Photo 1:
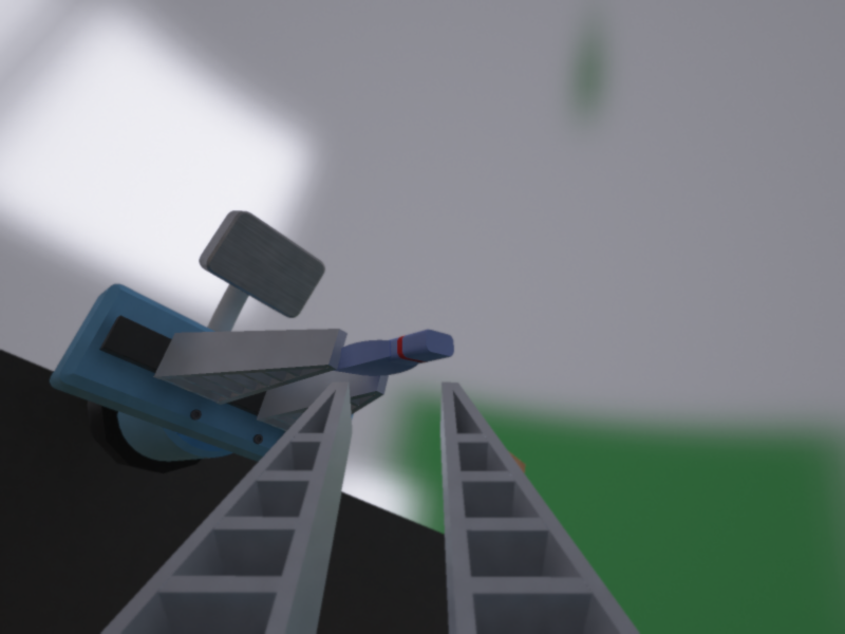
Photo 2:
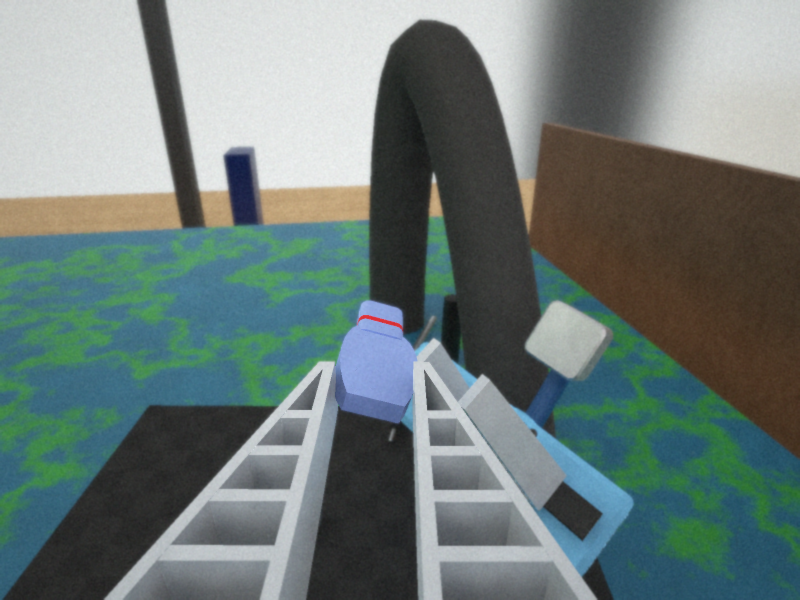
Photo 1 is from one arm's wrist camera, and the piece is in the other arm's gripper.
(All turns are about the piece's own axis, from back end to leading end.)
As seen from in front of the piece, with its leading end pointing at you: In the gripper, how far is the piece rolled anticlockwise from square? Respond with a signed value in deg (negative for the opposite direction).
17
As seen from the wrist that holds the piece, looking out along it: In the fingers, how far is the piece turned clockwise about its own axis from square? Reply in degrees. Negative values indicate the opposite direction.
17
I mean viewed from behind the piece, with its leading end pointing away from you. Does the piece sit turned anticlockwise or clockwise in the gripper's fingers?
Clockwise
